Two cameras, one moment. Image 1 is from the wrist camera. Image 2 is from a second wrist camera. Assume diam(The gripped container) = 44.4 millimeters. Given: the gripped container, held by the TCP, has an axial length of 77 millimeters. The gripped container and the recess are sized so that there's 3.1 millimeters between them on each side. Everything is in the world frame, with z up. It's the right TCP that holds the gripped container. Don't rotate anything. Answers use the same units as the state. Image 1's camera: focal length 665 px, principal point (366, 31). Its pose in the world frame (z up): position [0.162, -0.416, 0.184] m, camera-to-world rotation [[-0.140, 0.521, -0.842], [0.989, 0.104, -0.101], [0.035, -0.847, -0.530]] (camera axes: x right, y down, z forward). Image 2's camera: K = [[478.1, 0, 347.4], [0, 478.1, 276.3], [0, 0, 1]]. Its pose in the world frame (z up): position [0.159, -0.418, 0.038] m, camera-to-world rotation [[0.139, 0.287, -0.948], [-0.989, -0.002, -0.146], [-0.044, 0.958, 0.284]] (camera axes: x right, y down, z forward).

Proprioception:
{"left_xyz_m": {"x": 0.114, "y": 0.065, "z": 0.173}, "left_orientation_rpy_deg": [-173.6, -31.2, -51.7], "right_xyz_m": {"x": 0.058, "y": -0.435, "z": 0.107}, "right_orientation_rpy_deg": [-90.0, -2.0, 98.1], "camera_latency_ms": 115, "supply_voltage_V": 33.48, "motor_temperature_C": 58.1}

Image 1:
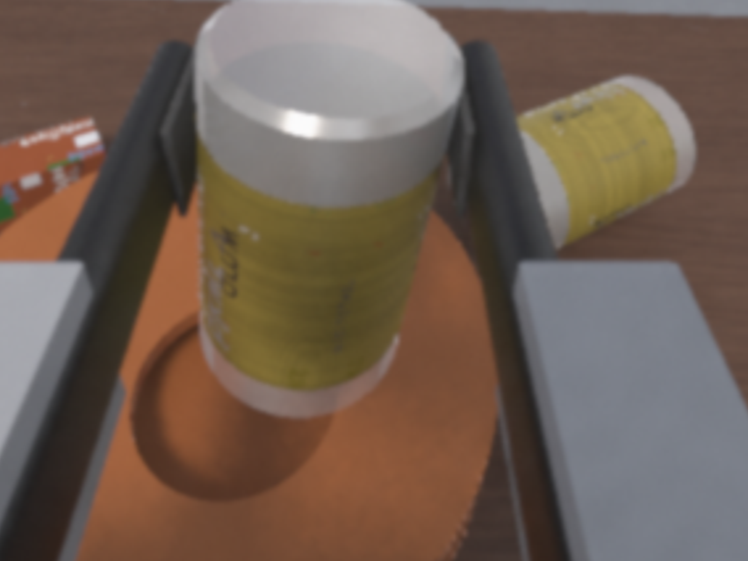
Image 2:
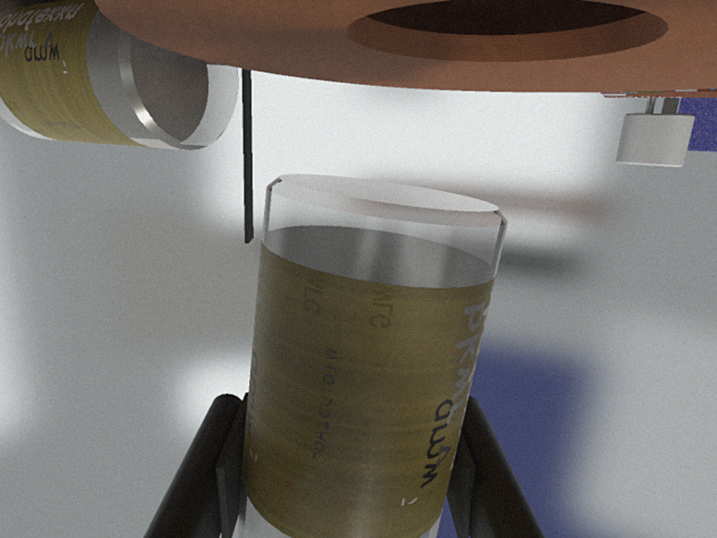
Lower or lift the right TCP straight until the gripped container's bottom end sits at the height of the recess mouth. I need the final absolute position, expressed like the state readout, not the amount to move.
{"x": 0.058, "y": -0.435, "z": 0.081}

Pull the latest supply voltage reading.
33.48 V
